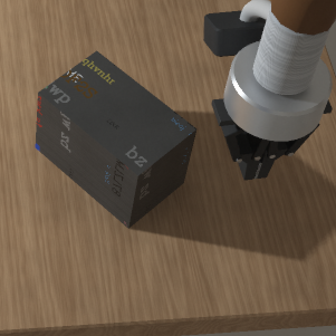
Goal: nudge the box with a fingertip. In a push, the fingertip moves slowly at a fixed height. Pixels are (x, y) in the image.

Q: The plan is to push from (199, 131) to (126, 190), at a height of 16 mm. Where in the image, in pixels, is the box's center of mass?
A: (112, 138)

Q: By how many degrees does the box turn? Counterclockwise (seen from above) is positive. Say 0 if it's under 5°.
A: -59
